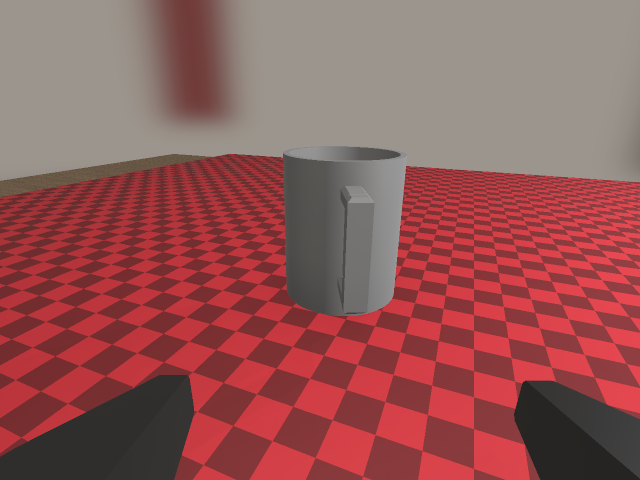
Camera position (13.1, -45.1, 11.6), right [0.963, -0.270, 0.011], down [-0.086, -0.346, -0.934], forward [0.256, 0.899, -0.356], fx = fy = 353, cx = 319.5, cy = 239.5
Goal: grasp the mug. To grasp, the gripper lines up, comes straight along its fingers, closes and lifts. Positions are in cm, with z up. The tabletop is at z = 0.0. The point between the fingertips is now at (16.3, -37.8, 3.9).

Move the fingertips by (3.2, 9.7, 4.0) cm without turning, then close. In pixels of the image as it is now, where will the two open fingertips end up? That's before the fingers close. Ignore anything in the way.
(258, 182) and (439, 184)

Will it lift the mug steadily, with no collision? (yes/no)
yes

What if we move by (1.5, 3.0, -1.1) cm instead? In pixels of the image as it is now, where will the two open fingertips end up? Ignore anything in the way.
(239, 349) and (481, 353)

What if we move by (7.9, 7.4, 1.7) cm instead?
(358, 230) and (539, 233)
